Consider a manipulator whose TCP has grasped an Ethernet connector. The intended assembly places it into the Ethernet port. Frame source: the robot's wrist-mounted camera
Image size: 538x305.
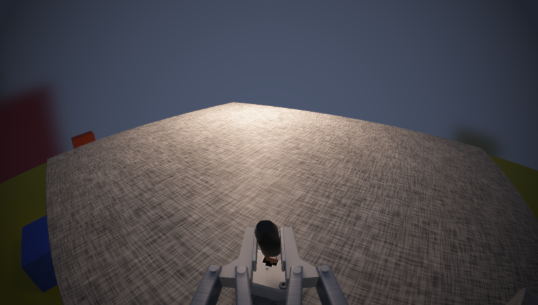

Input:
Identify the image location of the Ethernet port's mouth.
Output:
(270, 261)
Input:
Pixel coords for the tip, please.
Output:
(273, 256)
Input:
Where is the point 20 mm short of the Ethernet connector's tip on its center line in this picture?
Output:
(270, 246)
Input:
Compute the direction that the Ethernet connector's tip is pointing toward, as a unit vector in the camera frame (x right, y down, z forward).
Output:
[0.13, 0.76, 0.64]
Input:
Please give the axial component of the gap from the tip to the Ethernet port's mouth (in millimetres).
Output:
9.8
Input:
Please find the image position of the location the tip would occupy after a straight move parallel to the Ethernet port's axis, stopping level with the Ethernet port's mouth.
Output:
(273, 264)
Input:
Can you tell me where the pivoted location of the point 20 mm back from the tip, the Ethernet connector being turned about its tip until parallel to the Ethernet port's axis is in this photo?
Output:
(274, 239)
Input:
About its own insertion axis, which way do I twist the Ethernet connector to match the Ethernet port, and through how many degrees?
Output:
Clockwise, through 18 degrees.
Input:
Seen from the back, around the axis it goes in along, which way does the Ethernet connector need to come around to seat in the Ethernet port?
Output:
Clockwise
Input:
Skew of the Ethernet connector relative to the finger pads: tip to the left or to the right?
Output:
right
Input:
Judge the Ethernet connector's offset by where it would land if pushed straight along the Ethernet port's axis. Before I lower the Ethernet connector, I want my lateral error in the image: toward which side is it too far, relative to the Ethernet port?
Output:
The right.
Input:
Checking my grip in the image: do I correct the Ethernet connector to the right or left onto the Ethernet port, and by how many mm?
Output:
Left, 2.7 mm
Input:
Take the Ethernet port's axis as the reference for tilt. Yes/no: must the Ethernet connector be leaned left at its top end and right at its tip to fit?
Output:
no
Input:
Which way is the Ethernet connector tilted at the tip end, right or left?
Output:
Right
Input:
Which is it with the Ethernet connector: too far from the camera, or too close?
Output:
Too close to the camera, 3.2 mm.
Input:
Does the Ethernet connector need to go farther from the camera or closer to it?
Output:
Farther from the camera, by 3.2 mm.
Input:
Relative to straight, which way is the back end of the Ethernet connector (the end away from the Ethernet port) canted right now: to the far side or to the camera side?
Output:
Camera side
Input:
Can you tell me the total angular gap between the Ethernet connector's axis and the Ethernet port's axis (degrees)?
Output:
19
